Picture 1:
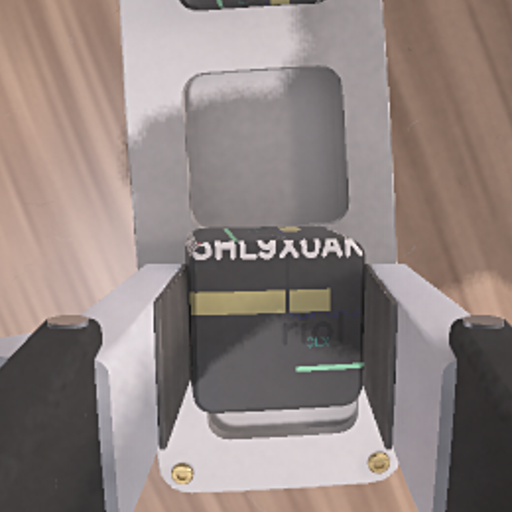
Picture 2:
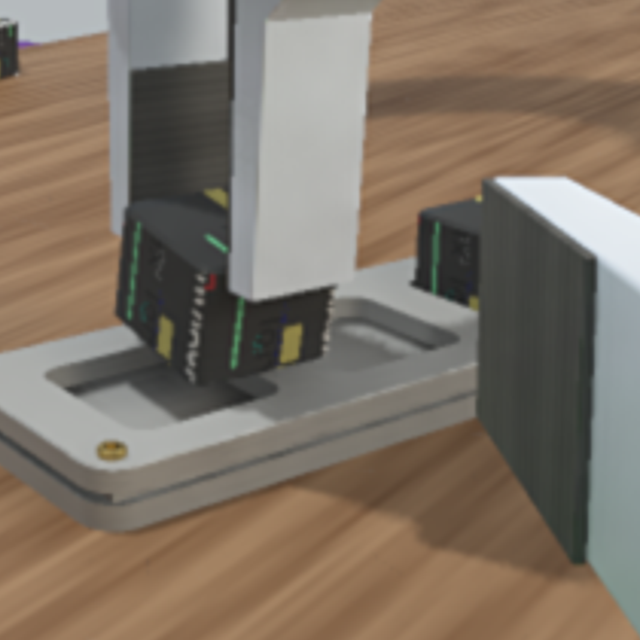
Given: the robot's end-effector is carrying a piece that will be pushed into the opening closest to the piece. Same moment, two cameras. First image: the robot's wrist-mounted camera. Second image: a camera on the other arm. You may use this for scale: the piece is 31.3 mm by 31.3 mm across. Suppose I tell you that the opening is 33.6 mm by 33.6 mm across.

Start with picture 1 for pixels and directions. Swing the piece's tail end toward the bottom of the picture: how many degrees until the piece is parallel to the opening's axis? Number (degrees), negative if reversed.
0
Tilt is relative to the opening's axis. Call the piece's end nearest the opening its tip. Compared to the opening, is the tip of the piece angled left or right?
Left.
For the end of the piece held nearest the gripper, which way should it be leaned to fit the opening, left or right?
left
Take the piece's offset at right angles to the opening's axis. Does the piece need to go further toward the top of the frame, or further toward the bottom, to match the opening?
Further toward the bottom
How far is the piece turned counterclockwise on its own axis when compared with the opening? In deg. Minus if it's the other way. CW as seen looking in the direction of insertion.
-4
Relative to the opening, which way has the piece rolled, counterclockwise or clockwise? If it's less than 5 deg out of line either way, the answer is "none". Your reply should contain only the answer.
none
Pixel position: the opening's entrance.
(279, 365)
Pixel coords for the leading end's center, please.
(261, 301)
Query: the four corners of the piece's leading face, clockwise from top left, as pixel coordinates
(188, 232), (331, 229), (329, 366), (191, 372)
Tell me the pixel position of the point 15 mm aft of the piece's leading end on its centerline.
(272, 318)
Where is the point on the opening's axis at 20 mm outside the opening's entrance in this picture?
(280, 396)
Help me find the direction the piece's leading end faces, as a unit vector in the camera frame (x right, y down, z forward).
[-0.16, -0.12, 0.98]
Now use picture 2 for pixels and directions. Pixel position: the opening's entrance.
(160, 381)
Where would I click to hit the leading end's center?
(218, 335)
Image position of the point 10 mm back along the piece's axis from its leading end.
(224, 288)
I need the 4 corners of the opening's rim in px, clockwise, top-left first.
(34, 372), (180, 336), (290, 390), (136, 434)
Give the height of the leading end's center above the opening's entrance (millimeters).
4.7
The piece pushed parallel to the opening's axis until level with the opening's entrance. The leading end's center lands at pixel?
(218, 359)
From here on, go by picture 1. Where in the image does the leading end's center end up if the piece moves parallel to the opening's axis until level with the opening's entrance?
(261, 297)
